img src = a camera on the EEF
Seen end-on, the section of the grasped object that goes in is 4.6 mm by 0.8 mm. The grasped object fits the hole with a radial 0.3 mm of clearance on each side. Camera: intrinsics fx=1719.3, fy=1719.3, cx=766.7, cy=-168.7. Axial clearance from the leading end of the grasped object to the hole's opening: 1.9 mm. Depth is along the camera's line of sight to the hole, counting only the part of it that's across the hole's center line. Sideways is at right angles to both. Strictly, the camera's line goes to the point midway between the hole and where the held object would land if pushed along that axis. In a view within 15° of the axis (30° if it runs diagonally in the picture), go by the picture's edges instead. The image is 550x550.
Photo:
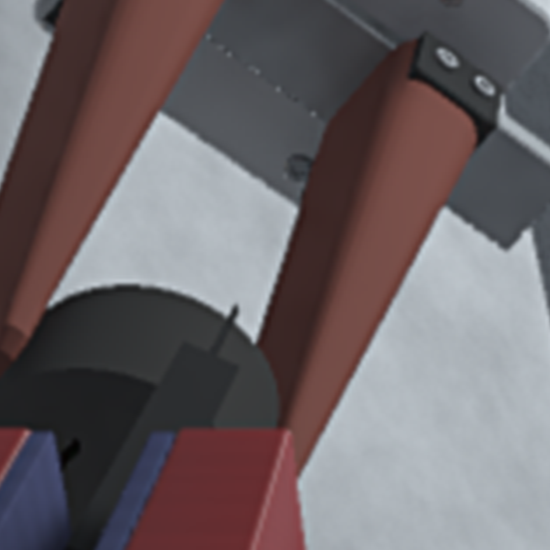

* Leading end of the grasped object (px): (230, 321)
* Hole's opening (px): (66, 456)
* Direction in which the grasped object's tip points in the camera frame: [0.01, -0.29, 0.96]
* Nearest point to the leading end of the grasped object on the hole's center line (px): (59, 470)
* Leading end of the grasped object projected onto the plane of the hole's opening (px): (235, 309)
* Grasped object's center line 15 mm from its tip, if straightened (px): (180, 430)
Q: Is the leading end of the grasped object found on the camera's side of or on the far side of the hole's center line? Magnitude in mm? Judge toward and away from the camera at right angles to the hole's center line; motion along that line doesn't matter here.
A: Camera's side, 24.7 mm
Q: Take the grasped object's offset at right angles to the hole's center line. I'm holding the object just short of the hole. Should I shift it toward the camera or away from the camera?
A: I should shift it away from the camera.
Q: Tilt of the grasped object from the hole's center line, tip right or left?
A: Right
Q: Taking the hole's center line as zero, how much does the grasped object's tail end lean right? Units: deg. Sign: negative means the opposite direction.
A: -2
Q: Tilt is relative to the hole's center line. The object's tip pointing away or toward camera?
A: away
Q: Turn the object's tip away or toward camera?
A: toward
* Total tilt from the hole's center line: 5°
